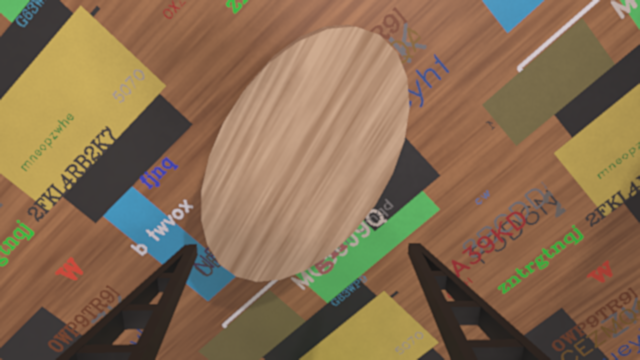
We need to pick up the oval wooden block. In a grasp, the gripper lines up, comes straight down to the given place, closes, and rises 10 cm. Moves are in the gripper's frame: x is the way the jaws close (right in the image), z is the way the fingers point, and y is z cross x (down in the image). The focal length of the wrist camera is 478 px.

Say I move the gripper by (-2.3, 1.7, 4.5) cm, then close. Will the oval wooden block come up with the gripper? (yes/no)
no
